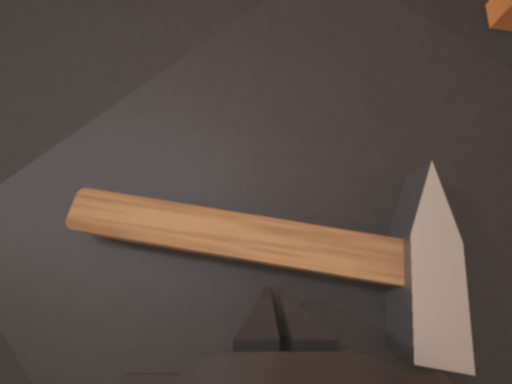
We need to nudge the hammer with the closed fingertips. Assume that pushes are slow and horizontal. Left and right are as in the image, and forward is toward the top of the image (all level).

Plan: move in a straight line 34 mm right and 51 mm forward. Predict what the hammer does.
It slides, and turns clockwise by about 45° (seen from above).

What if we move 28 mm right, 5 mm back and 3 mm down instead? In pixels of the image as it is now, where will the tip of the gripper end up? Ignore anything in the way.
(330, 309)

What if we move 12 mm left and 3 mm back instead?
(249, 306)

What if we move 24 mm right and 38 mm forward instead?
(317, 222)
